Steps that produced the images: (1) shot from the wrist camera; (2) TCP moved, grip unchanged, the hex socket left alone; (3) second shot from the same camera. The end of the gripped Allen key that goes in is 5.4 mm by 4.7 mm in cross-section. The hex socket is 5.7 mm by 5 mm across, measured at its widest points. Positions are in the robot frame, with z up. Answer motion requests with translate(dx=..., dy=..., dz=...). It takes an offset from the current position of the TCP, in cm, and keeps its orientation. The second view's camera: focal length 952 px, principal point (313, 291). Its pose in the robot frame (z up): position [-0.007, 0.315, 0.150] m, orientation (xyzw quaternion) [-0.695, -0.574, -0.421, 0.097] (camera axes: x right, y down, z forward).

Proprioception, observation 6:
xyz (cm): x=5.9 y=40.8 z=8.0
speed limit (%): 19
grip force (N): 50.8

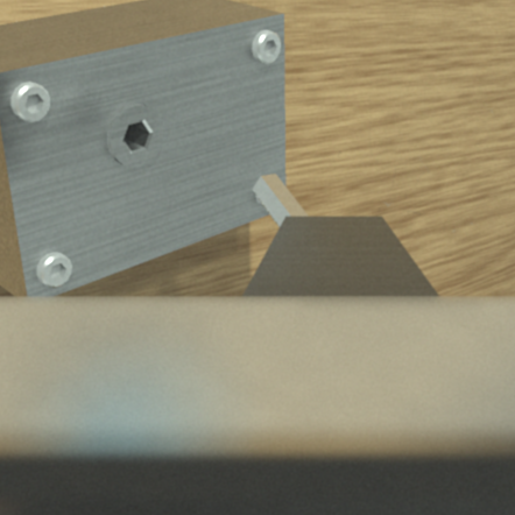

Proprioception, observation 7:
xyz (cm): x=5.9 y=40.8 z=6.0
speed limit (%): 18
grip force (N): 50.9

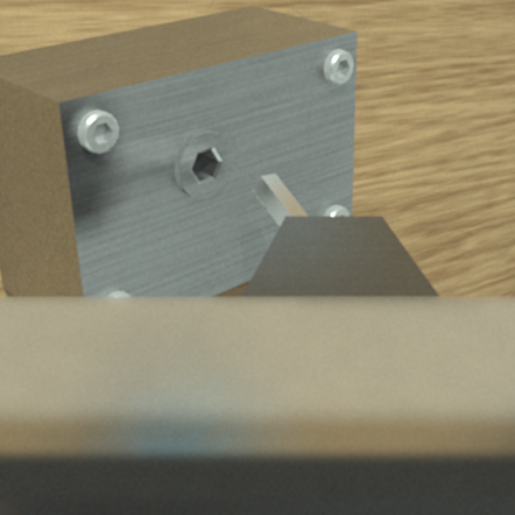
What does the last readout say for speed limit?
18%
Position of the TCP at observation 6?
x=5.9 y=40.8 z=8.0
